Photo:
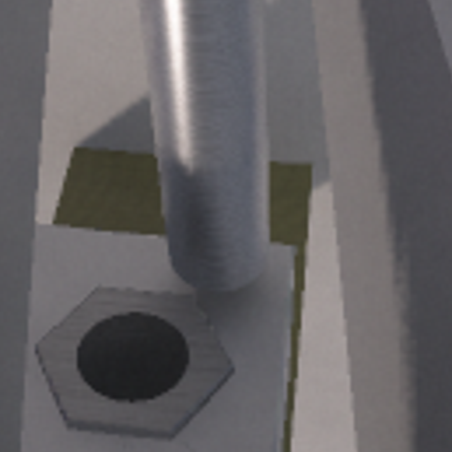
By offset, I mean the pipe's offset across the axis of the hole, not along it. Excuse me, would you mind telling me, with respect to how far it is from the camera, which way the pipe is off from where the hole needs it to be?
Too far from the camera
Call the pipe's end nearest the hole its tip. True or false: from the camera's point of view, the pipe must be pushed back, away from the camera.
False
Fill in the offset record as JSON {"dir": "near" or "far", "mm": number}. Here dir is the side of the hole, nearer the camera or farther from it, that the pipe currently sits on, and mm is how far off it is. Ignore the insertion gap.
{"dir": "far", "mm": 13.9}
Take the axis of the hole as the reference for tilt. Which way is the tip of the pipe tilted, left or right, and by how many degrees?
Right, 2 degrees
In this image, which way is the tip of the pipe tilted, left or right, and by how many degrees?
Right, 2 degrees
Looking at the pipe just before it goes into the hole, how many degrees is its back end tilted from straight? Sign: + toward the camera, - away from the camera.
+4°
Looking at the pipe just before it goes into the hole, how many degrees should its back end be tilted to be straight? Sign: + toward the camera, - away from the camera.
-4°
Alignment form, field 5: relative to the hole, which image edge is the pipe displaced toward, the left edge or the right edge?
Right edge
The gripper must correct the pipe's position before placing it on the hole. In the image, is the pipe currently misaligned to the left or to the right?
To the right
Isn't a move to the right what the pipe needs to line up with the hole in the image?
No
